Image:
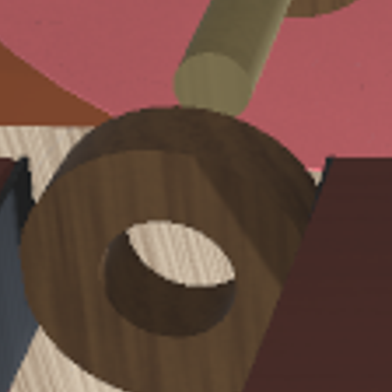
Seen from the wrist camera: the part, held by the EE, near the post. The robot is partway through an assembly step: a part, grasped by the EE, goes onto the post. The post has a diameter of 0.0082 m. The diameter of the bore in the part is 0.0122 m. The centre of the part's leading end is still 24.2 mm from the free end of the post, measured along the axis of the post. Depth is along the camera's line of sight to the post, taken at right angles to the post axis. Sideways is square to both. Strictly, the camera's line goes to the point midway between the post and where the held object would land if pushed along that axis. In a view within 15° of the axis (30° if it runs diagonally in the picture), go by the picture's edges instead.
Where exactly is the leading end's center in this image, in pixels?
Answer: (192, 230)
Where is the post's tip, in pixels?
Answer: (212, 87)
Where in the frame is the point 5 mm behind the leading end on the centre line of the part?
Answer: (176, 263)
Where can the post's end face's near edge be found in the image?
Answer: (225, 56)
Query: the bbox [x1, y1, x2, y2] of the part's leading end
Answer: [48, 104, 335, 349]
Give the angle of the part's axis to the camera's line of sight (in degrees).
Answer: 38°
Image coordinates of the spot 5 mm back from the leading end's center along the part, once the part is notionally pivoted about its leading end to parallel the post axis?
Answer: (178, 263)
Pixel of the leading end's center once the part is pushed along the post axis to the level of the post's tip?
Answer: (249, 92)
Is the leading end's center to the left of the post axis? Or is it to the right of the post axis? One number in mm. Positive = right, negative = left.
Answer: +3.7
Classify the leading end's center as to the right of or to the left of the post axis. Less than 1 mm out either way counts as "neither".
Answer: Right
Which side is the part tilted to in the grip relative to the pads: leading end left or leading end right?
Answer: Right
